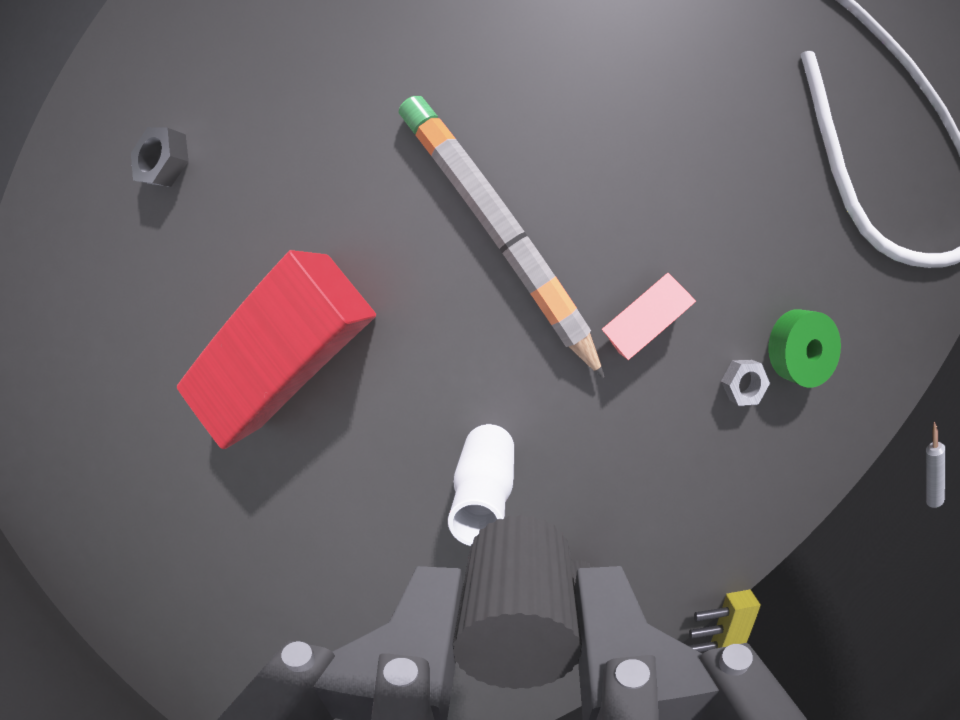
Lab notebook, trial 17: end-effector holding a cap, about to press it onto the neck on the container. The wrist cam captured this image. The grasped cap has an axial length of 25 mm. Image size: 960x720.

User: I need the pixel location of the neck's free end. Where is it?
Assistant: [475, 524]
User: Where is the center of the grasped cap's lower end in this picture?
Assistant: [519, 555]
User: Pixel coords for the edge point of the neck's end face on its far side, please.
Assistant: [473, 546]
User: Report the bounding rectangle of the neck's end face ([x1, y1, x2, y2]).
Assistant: [447, 500, 503, 546]
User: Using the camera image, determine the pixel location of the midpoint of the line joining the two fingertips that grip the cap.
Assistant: [518, 588]
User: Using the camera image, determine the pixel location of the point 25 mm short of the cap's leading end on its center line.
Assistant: [517, 653]
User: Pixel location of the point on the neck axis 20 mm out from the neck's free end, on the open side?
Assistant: [467, 567]
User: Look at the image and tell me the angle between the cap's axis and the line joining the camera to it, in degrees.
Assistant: 39 degrees
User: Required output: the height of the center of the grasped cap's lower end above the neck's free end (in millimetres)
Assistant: 29.4 mm
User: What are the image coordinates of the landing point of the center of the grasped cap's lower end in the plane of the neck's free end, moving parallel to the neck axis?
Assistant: [520, 490]
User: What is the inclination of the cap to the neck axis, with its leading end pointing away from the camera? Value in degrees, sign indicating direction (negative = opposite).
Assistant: -5
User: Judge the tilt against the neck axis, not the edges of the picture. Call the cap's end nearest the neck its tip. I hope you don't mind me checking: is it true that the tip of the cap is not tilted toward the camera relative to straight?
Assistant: No
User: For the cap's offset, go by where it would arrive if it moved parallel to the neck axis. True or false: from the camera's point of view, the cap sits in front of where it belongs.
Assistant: True
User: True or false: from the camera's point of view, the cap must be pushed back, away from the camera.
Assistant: True
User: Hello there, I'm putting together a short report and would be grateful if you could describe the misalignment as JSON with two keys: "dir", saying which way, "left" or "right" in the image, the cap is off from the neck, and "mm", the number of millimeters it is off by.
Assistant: {"dir": "right", "mm": 10.7}
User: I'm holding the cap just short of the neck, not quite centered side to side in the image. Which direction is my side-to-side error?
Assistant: Rightward.
